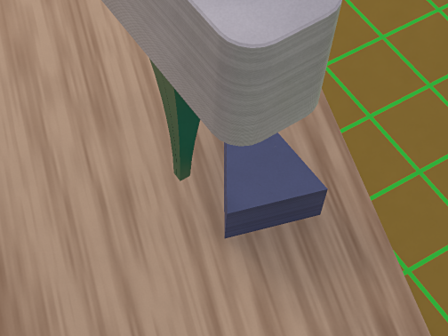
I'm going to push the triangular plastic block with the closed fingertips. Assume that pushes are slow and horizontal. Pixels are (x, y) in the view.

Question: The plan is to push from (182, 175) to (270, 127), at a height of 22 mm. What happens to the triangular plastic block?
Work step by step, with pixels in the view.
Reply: In the view, it goes mostly right.
The center of mass is at (257, 169). Projected to the push's height, it's at (258, 160).
The push's line passes above the center of mass.
Pushing right, above the center of mass, turns it clockwise.
Answer: It slides, and turns clockwise by about 35° (seen from above).
